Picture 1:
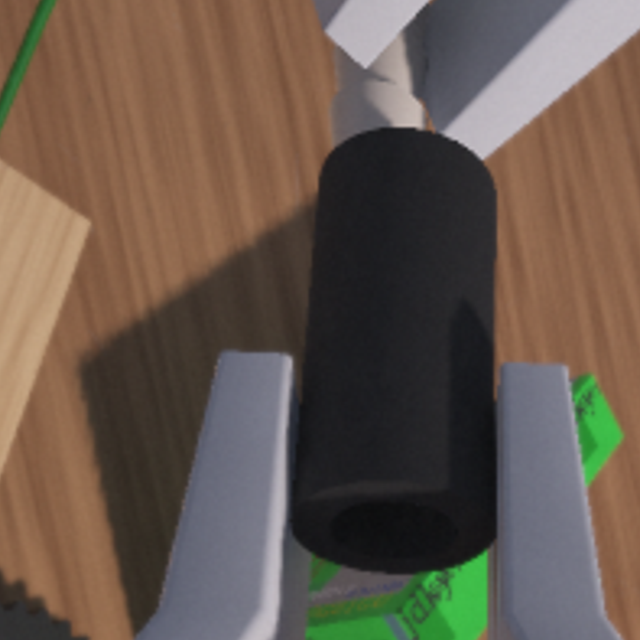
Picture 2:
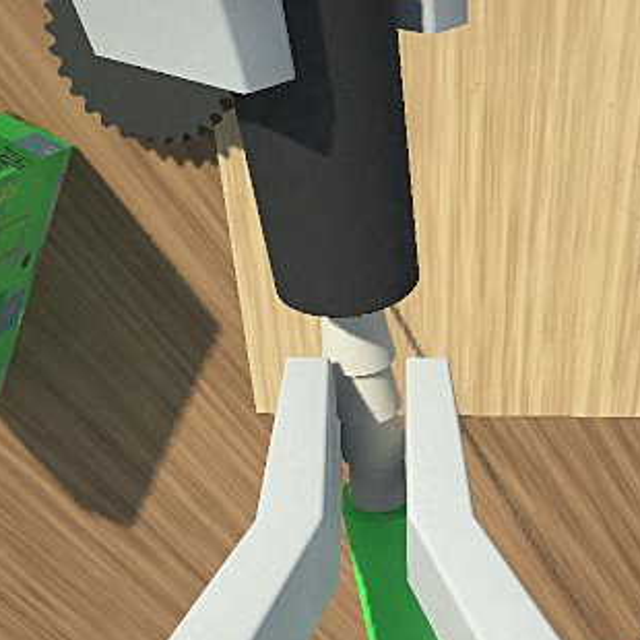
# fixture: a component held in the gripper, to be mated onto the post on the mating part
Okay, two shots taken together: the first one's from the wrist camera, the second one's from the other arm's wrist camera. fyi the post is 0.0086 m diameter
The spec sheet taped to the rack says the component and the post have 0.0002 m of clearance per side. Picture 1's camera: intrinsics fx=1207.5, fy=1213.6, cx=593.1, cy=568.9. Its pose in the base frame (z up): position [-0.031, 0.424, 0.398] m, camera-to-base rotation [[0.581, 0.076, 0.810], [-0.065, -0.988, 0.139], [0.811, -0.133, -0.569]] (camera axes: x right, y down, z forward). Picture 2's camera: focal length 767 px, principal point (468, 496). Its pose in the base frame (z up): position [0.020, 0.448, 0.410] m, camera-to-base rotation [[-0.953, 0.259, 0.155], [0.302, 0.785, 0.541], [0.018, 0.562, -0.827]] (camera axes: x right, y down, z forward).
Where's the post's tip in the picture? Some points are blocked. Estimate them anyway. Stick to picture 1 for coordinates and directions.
(374, 176)
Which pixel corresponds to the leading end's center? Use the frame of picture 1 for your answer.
(408, 190)
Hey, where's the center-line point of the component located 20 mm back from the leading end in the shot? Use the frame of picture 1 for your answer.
(399, 398)
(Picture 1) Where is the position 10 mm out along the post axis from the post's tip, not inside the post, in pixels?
(369, 269)
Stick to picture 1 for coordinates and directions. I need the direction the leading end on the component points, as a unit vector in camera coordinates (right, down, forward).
[-0.03, -0.90, 0.43]
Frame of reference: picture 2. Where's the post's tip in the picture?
(351, 303)
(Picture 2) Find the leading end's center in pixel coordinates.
(348, 282)
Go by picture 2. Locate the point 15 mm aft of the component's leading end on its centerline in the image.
(323, 125)
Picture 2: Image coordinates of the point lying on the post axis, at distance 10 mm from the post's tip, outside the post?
(336, 214)
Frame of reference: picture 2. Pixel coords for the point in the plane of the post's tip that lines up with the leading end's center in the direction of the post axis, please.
(355, 326)
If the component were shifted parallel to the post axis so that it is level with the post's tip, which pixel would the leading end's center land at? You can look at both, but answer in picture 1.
(410, 143)
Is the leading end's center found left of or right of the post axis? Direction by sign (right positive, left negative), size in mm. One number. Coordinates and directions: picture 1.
2.8
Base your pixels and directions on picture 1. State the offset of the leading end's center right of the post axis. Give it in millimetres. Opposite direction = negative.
2.8
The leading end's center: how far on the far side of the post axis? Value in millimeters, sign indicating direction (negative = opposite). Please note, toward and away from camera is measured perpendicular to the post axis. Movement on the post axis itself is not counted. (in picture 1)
-4.2
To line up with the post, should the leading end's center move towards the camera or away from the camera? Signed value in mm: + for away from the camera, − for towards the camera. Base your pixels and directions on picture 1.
4.2
